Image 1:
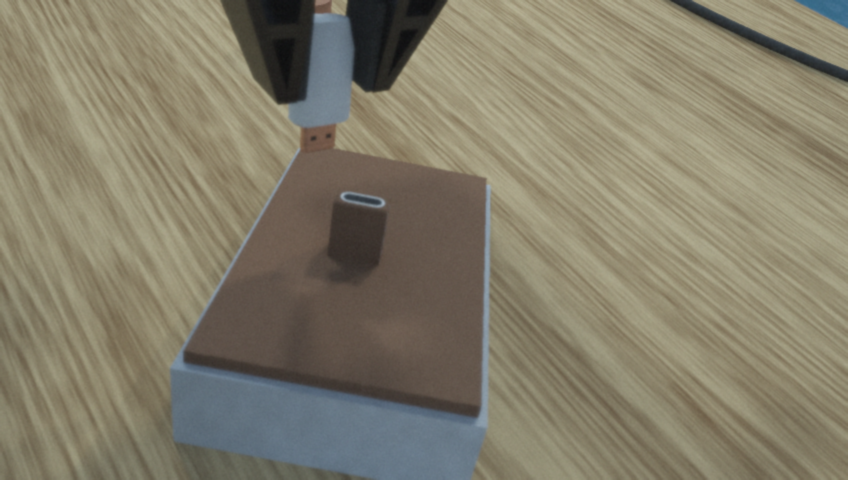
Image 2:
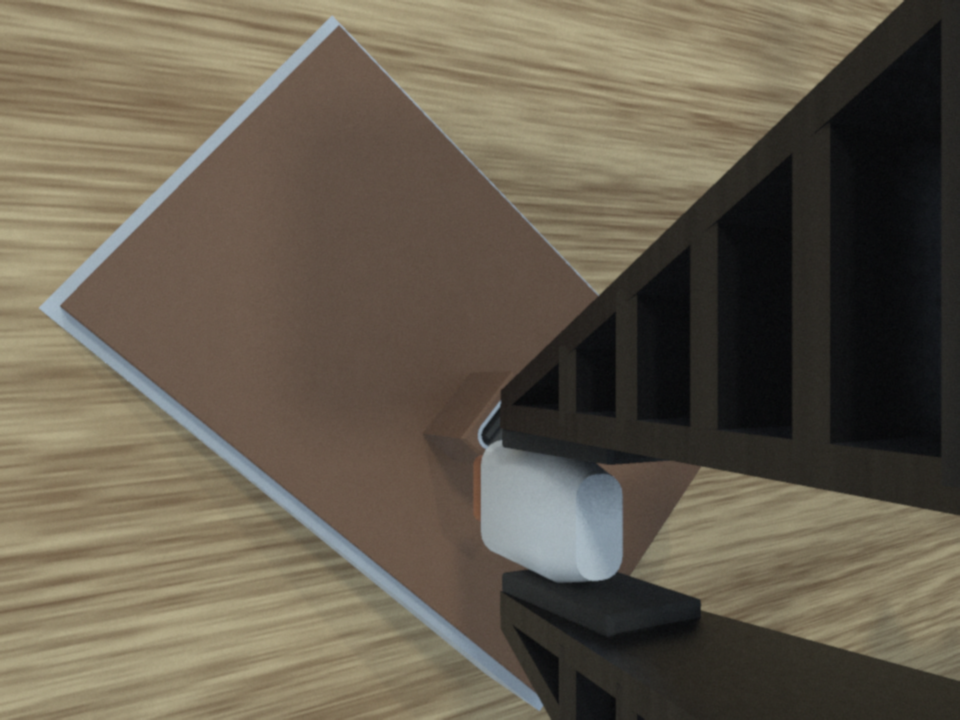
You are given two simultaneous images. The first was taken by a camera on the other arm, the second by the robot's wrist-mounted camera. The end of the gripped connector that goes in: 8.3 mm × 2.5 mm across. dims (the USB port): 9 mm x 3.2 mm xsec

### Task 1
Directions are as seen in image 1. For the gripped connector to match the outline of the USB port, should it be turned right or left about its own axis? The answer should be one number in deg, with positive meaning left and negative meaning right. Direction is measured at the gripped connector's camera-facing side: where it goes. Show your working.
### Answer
Across its tip, its midline runs from (300, 151) to (333, 145)
Matched to the USB port, that would run from (299, 145) to (335, 151)
So it's rolled about 41° right
So: 41
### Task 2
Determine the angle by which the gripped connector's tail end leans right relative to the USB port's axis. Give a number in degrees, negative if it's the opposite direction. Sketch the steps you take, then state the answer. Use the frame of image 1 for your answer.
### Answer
Tip at (317, 148)
20 mm back along its center line: (322, 59)
If it were straight, that would be at (325, 60)
The difference has a component of 3.7 px left
At about 4.99 px/mm, that's 3.7 / 4.99 = 0.7 mm
Its tail end leans asin(0.7 / 20) = 2° that way, so its tip points right
So: -2
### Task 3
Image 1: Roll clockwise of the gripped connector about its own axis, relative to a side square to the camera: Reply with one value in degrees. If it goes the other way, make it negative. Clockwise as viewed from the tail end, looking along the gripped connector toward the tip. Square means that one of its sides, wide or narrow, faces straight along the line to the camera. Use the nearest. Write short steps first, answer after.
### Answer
Across its tip, its midline runs from (300, 151) to (333, 145)
Square to the camera, that would run from (298, 147) to (336, 150)
So it's rolled about 30° counterclockwise
So: -30
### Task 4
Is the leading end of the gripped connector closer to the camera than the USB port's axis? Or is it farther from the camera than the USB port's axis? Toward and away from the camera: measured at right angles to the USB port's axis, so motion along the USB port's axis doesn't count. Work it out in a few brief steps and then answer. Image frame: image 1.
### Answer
Image 1: tip at (317, 148), USB port at (362, 199)
Image 2: tip at (481, 487), USB port at (503, 419)
Let g be the gap along the axis, d the offset away from image 1's camera, and s the offset to the right in image 1
s ≈ -11.2 mm
In image 1 it looks 9.7 mm out along the axis: 0.86 g + 0.5 d + 0.02 s = 9.7
In image 2 it looks -2.1 mm out along the axis: 0.44 g - 0.79 d + 0.42 s = -2.1
Solving: g = 10.2 mm, d = 2.4 mm
So: farther
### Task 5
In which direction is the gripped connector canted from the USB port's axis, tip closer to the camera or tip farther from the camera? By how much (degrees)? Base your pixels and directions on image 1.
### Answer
0°
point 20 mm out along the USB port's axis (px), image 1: (374, 118)
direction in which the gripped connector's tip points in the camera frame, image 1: [-0.13, 0.83, 0.54]
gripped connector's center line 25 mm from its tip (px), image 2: (581, 521)
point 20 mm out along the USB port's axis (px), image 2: (577, 424)
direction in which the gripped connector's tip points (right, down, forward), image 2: [-0.40, 0.00, 0.92]
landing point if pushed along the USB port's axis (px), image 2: (450, 480)
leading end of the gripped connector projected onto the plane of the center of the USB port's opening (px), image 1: (313, 188)
